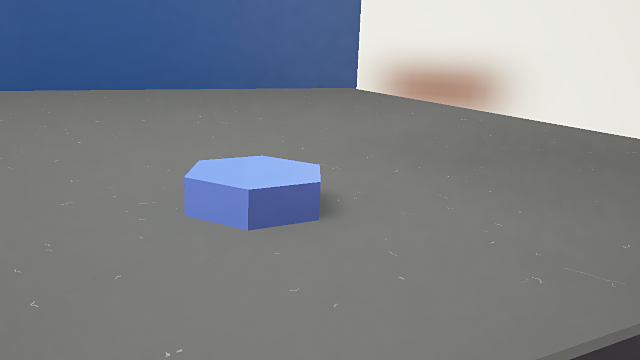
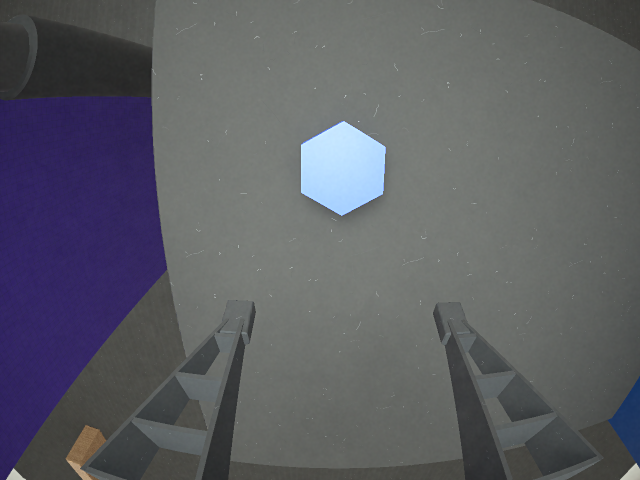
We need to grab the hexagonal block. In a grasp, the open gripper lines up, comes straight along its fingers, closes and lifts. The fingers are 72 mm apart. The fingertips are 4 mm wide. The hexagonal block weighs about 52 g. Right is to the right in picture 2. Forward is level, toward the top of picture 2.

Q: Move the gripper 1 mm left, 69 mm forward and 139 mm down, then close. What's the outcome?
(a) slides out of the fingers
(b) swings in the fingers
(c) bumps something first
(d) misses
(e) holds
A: a
